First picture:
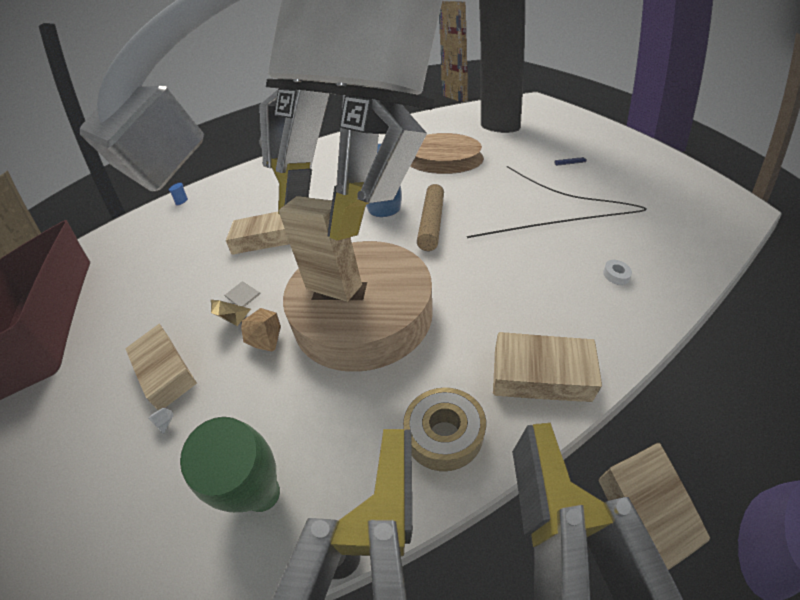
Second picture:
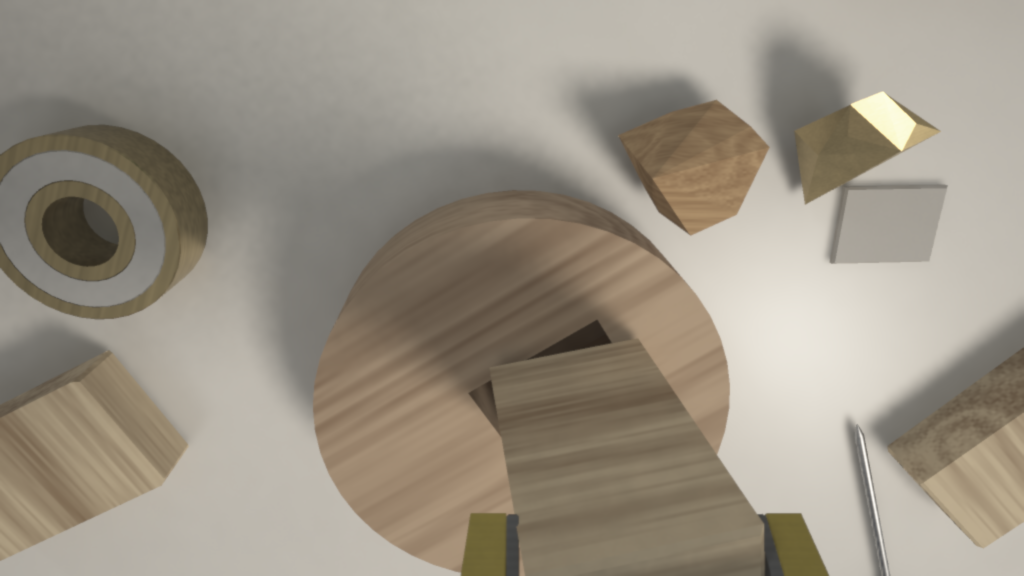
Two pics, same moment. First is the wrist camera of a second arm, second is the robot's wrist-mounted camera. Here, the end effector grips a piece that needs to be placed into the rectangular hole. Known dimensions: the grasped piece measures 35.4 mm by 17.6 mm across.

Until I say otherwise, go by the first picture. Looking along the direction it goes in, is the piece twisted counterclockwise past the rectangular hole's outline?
No.

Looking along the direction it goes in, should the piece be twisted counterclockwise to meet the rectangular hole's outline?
Yes.

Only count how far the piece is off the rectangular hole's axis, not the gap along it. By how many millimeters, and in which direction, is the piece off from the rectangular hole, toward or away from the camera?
2.6 mm away from the camera

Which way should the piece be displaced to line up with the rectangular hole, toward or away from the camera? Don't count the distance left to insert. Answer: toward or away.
toward

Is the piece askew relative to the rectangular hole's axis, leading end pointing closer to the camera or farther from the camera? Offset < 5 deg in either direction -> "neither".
neither

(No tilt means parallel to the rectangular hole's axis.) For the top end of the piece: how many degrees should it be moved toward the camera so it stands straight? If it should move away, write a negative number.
+3°

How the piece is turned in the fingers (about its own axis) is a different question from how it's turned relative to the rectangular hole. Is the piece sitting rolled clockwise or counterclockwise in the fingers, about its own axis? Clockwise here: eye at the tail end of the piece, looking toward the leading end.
Counterclockwise

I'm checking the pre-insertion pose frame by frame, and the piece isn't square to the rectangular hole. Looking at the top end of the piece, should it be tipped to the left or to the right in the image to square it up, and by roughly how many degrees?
To the right, about 2°

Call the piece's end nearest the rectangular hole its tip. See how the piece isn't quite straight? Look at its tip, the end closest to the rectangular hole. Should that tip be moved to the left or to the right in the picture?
Left

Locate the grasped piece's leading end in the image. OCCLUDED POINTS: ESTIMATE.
(333, 288)

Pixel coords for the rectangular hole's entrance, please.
(339, 290)

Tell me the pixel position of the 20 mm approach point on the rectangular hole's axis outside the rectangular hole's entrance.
(333, 267)

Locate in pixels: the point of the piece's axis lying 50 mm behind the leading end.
(314, 225)

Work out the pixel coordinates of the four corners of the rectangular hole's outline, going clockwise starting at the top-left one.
(317, 281), (367, 281), (363, 300), (311, 299)

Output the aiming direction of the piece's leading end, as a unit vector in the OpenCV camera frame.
[0.13, 0.73, 0.67]

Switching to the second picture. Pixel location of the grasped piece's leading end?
(567, 383)

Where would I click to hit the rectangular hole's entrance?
(550, 384)

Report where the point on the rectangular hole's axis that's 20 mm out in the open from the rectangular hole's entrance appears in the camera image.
(560, 432)

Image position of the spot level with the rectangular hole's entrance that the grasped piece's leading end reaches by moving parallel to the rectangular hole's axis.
(567, 380)

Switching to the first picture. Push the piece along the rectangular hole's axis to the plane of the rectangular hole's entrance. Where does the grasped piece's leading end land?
(334, 289)
